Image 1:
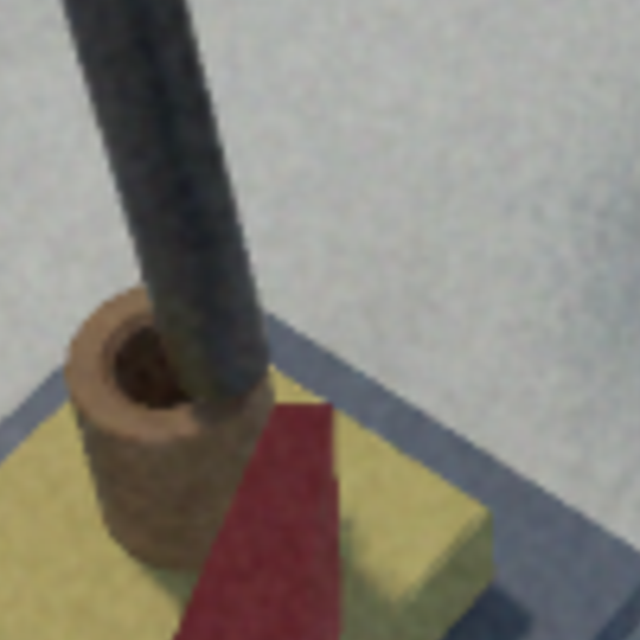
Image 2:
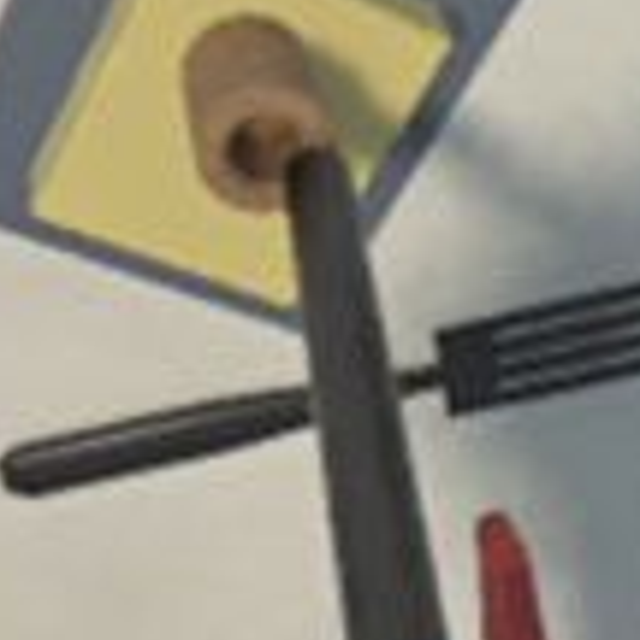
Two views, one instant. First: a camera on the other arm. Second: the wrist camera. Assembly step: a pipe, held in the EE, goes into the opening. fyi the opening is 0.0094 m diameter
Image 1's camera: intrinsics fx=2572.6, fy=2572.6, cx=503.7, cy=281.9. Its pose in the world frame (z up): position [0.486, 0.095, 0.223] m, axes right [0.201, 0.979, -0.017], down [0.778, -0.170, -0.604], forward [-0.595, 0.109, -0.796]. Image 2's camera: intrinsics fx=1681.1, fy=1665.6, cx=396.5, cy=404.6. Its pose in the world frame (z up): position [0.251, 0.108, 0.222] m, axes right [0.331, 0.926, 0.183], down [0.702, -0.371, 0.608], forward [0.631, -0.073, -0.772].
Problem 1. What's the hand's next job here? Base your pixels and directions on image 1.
Swing the pipe's back end 3° right and 2° toward the camera, pivoting on its leading end. Move the pipe 0.005 m left and 0.004 m away from the camera. Then slide it straight in.
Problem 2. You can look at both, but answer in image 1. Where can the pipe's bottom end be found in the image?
[220, 357]
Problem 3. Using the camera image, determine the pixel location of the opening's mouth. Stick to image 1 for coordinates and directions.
[165, 357]
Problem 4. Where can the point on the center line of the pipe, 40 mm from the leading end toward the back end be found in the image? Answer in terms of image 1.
[130, 23]
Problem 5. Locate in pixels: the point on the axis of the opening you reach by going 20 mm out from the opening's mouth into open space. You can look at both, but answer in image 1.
[135, 212]
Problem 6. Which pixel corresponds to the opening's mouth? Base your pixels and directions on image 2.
[266, 153]
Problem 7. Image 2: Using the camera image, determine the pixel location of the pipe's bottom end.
[317, 178]
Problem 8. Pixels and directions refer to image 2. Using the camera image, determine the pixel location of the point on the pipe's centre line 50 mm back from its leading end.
[360, 428]
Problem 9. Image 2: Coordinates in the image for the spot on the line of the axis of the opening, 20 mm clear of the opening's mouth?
[288, 240]
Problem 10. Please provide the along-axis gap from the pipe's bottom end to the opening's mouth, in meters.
0.004 m
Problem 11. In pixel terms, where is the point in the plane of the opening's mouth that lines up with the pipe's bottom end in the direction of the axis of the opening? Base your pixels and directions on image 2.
[313, 163]
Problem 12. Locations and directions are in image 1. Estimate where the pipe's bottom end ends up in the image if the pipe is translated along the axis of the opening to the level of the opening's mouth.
[224, 383]
